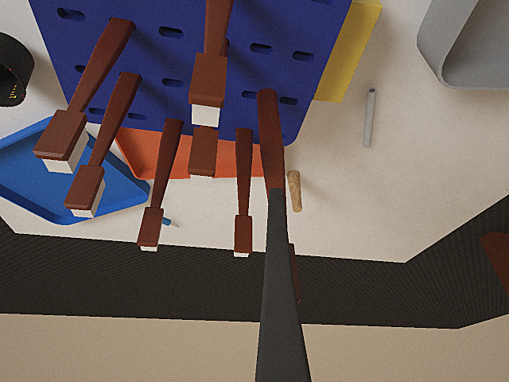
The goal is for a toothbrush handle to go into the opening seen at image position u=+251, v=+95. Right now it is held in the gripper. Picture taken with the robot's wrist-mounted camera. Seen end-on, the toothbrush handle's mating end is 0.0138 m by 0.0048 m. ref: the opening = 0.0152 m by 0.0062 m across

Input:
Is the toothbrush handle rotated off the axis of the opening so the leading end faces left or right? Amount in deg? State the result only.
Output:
Left, 1°
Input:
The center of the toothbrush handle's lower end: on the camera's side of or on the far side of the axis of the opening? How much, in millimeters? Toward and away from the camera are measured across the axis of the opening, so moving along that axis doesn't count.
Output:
Camera's side, 8.8 mm
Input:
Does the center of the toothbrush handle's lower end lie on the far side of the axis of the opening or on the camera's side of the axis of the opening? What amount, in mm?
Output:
Camera's side, 8.8 mm
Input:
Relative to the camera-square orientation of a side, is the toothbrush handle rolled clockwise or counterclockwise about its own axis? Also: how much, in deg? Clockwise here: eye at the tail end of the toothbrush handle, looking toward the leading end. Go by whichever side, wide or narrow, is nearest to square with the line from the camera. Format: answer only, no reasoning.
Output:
Clockwise, 4°
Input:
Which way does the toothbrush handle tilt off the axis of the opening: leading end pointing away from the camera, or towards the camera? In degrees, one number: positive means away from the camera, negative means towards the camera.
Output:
0
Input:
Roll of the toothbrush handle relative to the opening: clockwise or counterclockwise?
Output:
Counterclockwise
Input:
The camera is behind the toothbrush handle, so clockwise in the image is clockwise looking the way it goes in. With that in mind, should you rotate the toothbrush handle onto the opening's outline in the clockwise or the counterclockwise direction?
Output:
Rotate it in the clockwise direction.
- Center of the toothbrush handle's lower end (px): (266, 90)
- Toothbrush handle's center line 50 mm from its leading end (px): (271, 140)
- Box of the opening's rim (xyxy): [241, 90, 262, 99]
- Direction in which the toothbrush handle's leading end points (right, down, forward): [-0.04, -0.80, 0.60]
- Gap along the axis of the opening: 7.6 mm
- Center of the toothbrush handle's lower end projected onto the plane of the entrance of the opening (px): (265, 83)
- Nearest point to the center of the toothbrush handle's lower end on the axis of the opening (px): (251, 101)
